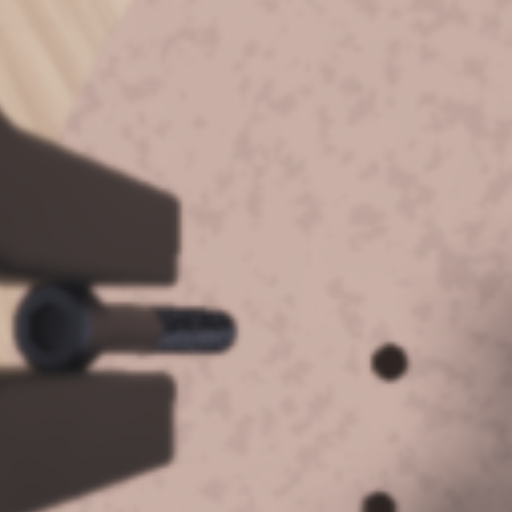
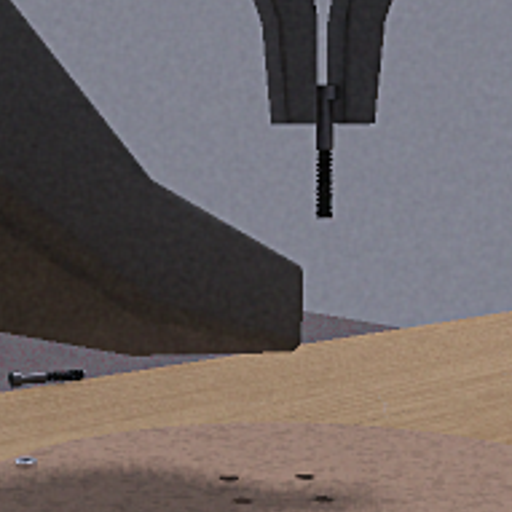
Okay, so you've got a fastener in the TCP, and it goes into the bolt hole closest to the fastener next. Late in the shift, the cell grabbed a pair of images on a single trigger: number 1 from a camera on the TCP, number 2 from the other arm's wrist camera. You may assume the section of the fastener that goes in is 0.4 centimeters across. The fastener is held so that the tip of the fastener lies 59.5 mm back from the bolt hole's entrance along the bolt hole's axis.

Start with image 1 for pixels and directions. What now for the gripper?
Tilt the fastener's rear end 2° toward the top of the picture, pivoting on its tip. Move the fastener 1.0 mm toward the bottom of the picture and 2.4 mm further from the camera. Then guide it straight in.
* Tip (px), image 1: [217, 331]
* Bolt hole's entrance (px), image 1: [389, 362]
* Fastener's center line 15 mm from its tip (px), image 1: [135, 329]
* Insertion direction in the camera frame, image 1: [0.45, 0.04, 0.89]
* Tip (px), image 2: [324, 217]
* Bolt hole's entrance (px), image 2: [305, 476]
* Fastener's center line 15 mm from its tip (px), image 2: [324, 146]
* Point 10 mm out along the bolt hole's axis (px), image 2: [307, 435]
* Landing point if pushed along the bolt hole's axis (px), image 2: [311, 479]
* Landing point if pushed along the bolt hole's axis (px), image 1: [409, 356]
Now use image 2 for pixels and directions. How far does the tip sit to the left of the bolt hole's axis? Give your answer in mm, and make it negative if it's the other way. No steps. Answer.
-1.4
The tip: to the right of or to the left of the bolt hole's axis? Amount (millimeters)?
1.4 mm right
